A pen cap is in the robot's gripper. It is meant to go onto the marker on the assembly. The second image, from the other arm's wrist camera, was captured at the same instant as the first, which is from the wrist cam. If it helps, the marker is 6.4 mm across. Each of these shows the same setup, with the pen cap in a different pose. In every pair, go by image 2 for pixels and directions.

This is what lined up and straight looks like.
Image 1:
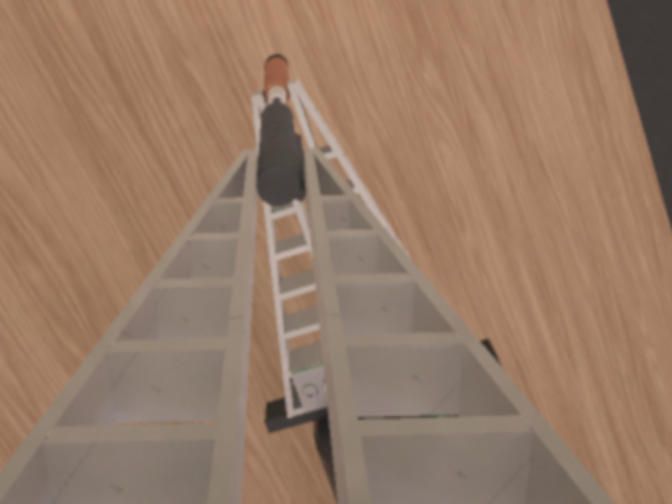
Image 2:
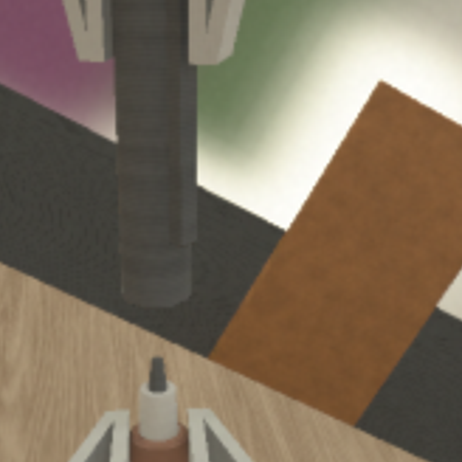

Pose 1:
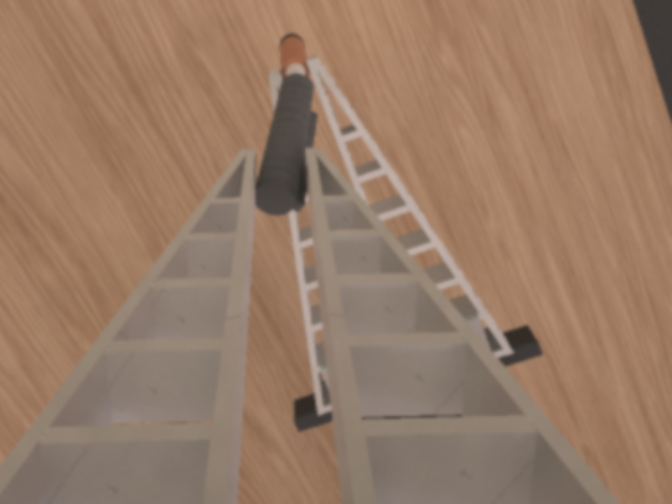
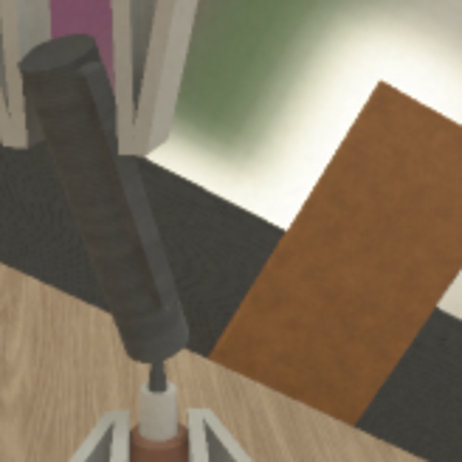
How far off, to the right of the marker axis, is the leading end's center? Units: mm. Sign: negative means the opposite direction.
0.1
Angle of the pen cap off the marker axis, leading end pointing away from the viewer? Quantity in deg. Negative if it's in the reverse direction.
13.5
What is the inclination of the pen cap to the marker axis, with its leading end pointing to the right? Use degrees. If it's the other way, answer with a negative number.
14.2

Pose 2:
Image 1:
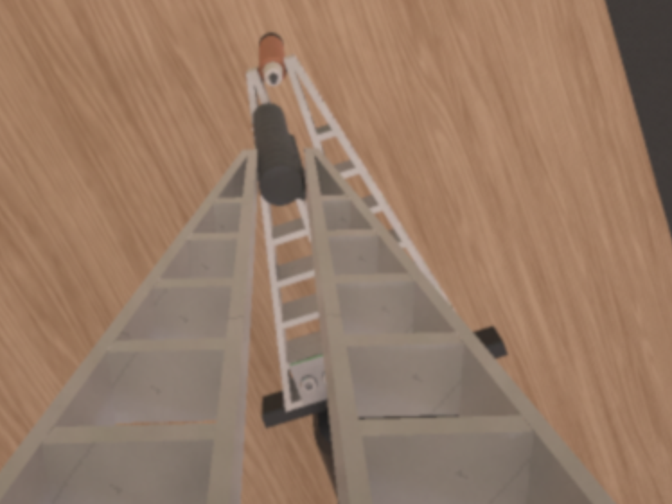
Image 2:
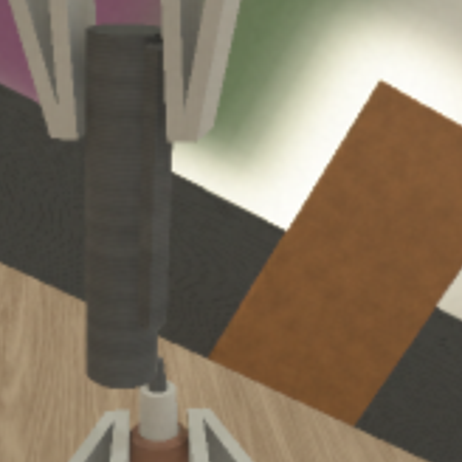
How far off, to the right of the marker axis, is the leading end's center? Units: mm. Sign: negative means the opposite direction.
-5.5
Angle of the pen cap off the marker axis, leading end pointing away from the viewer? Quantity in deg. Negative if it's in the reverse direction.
0.8
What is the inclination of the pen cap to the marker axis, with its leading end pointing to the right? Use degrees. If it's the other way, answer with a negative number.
-2.7
